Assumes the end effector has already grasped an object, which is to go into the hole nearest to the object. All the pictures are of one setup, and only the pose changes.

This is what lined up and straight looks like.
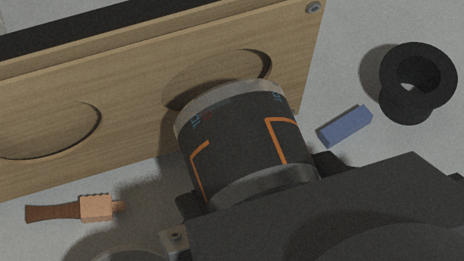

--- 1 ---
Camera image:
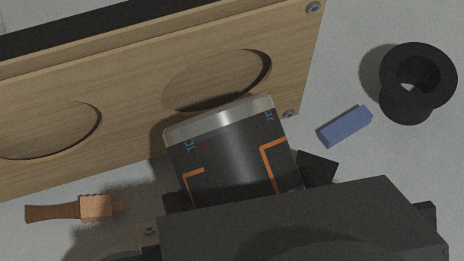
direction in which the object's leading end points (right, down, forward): [-0.35, -0.94, 0.04]

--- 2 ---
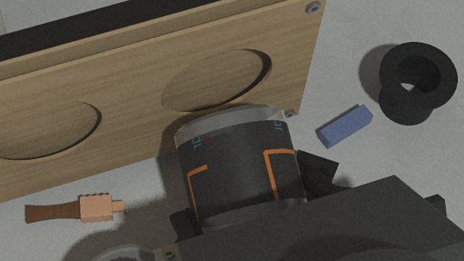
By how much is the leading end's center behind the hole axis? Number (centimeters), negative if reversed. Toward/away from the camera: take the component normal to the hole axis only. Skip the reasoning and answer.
1.0
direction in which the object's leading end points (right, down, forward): [-0.21, -0.95, 0.24]

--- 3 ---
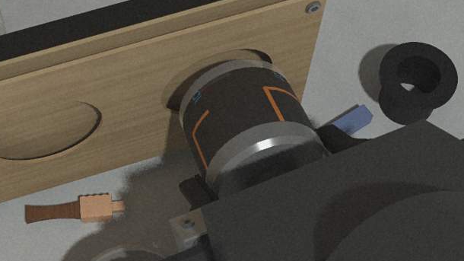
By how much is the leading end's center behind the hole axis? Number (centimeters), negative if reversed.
0.4
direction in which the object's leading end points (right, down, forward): [-0.25, -0.66, 0.71]

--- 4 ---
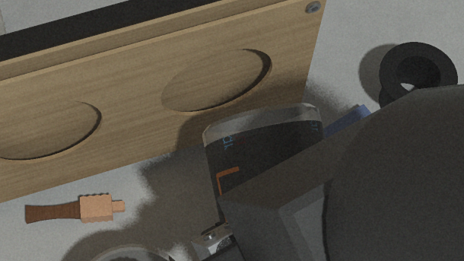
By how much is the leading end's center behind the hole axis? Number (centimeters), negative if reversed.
-0.4
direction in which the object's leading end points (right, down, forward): [-0.19, -0.96, 0.19]

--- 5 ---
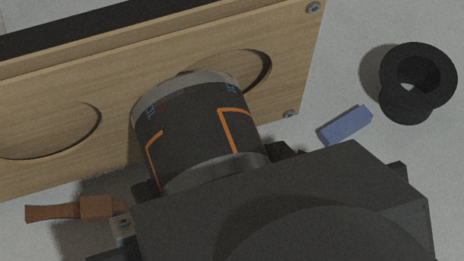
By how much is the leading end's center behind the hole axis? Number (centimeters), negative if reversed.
0.2
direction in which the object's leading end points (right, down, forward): [-0.30, -0.84, 0.44]

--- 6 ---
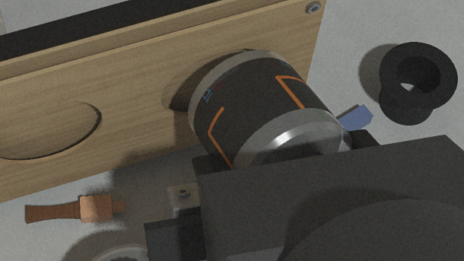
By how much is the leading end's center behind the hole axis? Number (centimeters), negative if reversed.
-0.3
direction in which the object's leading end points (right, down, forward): [-0.39, -0.61, 0.69]
